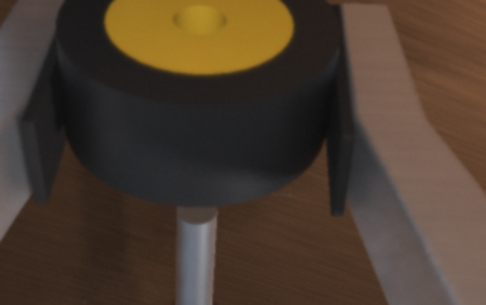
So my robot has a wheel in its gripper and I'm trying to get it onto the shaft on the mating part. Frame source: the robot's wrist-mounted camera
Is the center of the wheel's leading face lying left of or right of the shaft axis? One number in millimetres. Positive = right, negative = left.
0
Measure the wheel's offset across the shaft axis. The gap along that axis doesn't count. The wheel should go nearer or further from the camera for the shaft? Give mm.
Further, 6 mm.
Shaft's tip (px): (196, 209)
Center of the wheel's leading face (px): (196, 118)
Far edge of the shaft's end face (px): (197, 195)
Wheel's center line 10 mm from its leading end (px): (198, 60)
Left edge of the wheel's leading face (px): (66, 115)
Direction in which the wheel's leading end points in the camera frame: [-0.06, 0.81, 0.58]
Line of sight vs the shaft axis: 44 degrees
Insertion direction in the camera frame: [-0.06, 0.80, 0.60]
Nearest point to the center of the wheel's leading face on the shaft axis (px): (200, 92)
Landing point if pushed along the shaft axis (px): (193, 237)
